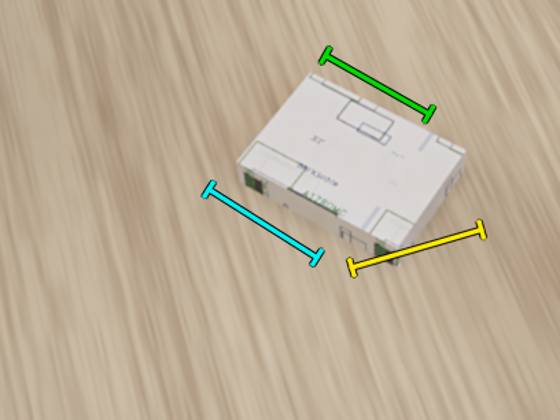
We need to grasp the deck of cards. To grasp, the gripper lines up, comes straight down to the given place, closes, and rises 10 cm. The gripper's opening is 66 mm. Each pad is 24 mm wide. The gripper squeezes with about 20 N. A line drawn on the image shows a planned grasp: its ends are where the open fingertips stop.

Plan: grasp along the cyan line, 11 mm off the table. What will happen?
The fingers miss it, and close on air.
